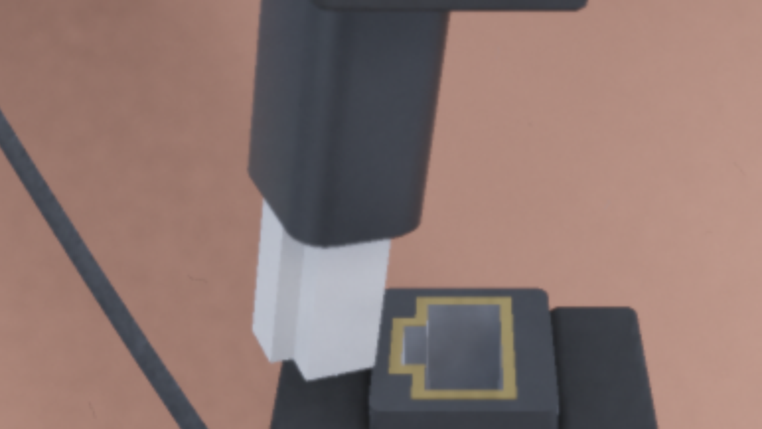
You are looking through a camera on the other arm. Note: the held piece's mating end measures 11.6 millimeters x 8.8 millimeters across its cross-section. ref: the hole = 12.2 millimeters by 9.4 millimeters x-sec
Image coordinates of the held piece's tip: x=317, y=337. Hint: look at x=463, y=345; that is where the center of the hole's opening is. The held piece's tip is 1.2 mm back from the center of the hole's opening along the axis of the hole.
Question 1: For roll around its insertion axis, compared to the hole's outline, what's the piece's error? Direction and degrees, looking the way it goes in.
Counterclockwise 27°
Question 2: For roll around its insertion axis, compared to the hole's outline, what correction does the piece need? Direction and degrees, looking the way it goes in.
Clockwise 27°
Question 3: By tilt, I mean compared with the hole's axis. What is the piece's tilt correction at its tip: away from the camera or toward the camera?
The tip needs 3° away from the camera.
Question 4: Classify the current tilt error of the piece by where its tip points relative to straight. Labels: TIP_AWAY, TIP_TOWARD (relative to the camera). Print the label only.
TIP_TOWARD
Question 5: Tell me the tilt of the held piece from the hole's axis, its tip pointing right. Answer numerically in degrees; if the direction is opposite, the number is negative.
-8
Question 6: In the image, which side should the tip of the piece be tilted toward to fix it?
Right
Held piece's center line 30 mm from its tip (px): x=348, y=45
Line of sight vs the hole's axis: 50°
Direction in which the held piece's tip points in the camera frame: [-0.14, 0.91, 0.38]
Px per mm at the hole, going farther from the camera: 7.1
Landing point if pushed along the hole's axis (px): x=317, y=347
